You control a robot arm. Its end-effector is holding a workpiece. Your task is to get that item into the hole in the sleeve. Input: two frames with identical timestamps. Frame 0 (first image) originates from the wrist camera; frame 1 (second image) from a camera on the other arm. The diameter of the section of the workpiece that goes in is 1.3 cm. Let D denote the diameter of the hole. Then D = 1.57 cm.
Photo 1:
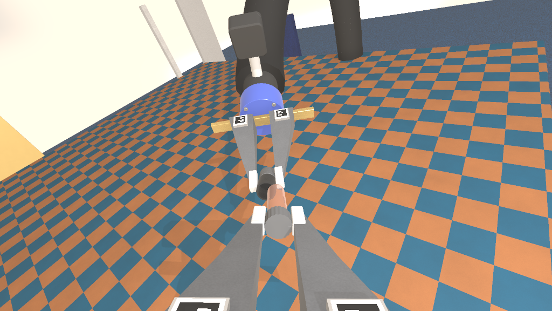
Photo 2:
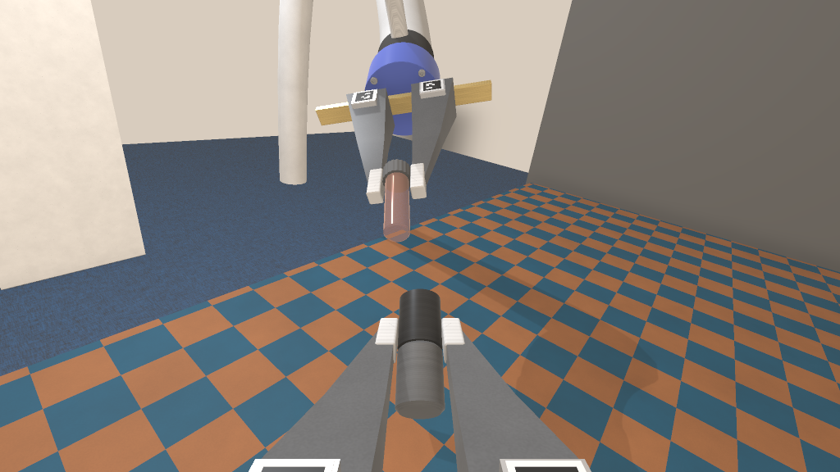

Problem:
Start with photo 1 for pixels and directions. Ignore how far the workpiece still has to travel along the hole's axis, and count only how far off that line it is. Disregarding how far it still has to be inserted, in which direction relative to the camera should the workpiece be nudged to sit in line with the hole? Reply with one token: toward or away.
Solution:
away
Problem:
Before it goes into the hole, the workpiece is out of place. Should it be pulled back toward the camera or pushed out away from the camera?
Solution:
Pushed out
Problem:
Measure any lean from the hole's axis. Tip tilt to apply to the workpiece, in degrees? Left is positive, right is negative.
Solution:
-2°
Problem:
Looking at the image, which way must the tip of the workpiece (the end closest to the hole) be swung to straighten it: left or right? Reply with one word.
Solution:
right
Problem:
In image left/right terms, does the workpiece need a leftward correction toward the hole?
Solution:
Yes
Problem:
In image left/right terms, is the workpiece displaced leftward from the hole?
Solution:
No
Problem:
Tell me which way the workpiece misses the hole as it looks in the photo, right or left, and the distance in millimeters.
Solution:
Right, 8 millimeters
